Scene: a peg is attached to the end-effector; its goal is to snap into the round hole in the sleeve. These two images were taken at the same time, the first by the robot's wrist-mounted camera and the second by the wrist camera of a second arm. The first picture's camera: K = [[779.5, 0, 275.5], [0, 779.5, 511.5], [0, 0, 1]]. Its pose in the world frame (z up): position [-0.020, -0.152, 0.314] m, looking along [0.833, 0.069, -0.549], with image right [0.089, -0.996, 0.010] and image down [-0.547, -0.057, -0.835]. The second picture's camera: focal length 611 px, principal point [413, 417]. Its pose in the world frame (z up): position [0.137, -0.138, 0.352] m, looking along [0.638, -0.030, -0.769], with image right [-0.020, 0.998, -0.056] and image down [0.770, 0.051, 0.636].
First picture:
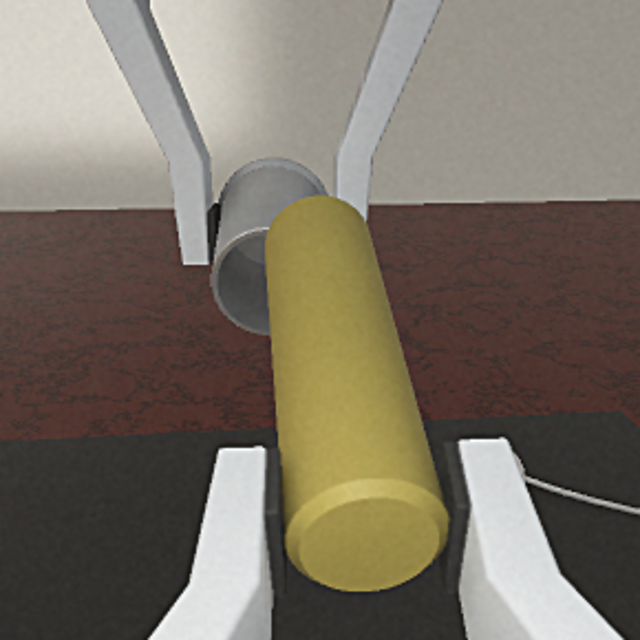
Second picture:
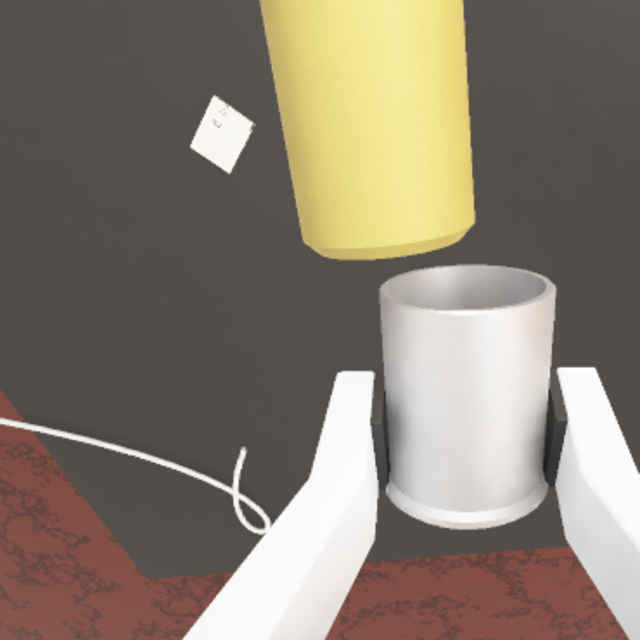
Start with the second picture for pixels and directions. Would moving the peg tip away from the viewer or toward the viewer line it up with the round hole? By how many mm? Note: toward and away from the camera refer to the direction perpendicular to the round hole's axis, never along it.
17.4 mm away
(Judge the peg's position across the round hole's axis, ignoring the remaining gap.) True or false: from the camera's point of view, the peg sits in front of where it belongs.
True
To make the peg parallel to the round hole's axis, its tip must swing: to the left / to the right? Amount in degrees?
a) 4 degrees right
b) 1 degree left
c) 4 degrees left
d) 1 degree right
c
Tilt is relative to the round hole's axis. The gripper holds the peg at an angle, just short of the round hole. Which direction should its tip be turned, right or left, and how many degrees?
Left, 4 degrees
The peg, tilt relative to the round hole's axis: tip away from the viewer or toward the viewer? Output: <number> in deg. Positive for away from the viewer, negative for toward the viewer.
0
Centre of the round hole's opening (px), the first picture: [270, 285]
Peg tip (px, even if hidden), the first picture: [316, 244]
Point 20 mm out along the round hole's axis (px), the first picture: [267, 325]
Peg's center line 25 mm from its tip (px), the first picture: [326, 297]
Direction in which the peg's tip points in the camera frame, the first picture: [-0.04, -0.71, 0.70]
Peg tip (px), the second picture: [390, 242]
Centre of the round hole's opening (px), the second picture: [466, 285]
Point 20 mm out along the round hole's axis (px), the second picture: [467, 169]
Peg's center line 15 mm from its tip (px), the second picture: [377, 134]
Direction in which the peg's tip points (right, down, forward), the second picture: [0.10, 0.89, 0.45]
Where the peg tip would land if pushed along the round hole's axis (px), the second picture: [394, 316]
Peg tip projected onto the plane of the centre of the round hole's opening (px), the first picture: [316, 222]
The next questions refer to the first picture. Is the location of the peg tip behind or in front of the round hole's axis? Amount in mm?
17.9 mm in front
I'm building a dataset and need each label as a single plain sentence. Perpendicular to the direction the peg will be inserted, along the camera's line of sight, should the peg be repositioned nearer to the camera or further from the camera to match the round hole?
It should be repositioned further from the camera.
